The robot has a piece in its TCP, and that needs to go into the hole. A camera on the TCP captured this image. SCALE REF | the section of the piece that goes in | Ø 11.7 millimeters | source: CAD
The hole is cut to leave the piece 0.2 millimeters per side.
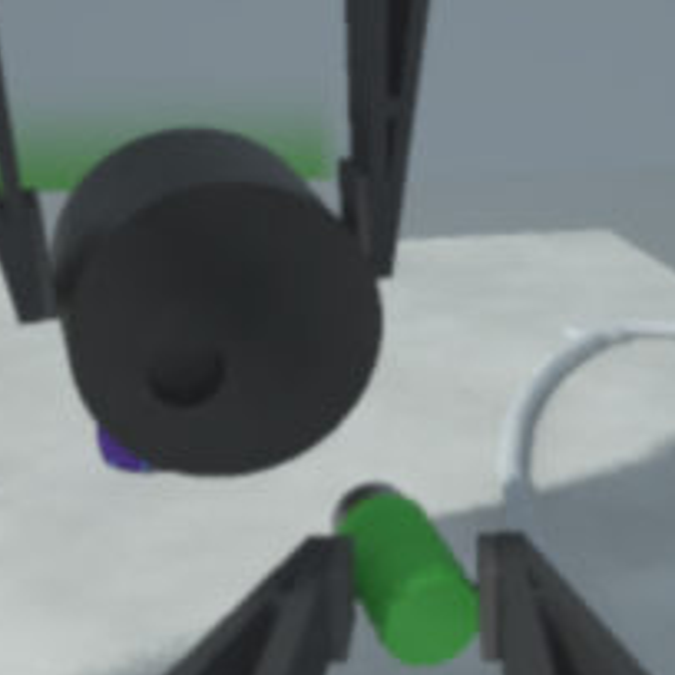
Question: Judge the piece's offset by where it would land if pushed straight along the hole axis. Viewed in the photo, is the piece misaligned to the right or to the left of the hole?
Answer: Right

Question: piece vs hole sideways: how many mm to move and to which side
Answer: 14.6 mm, left

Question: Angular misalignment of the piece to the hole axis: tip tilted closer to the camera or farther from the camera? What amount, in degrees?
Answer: 1 degree closer

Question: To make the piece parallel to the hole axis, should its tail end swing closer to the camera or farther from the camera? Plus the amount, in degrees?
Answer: 1 degree closer

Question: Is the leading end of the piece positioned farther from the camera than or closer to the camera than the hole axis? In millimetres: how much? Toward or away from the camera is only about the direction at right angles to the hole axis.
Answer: 18.9 mm farther

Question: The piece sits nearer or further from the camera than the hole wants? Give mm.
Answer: Further, 18.9 mm.

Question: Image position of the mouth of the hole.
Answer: (186, 372)

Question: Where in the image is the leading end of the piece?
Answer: (368, 515)

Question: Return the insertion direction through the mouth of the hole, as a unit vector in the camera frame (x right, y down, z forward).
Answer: [-0.34, -0.45, 0.83]

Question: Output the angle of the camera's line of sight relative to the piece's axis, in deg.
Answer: 35

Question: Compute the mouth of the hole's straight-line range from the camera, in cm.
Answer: 20.0 cm

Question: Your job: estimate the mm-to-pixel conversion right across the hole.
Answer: 6.6

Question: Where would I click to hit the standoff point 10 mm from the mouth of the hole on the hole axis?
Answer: (197, 399)

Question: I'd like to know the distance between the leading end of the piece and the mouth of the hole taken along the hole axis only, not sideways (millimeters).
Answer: 29.4

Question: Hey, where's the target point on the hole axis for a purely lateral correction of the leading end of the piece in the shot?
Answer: (222, 459)

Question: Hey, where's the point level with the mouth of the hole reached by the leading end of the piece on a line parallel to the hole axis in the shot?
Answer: (317, 427)
